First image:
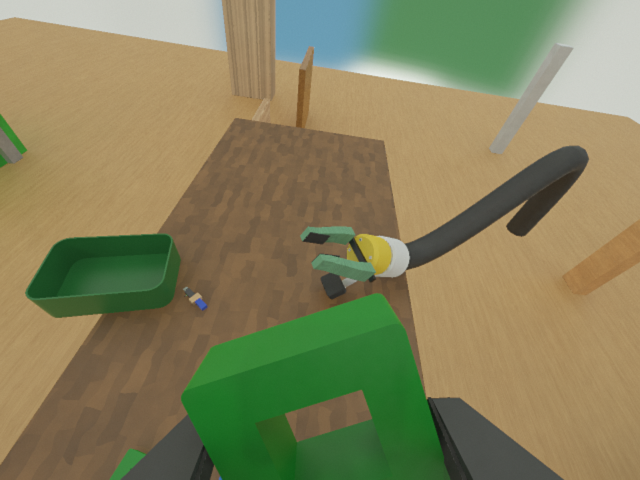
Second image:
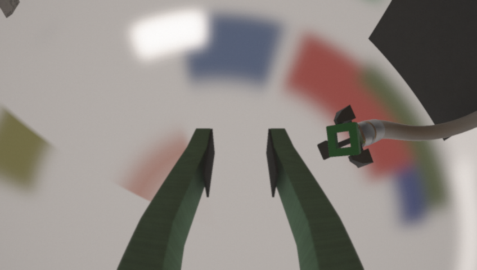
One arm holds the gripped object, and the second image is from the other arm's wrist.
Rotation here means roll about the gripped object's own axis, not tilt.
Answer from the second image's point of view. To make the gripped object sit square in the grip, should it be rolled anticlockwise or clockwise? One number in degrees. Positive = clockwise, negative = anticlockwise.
-16.0
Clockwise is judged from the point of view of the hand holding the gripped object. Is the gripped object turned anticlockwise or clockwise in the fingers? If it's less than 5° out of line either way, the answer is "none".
Anticlockwise
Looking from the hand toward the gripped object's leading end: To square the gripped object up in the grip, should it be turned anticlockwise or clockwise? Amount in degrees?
Clockwise, 16.0°
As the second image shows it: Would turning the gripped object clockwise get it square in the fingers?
No
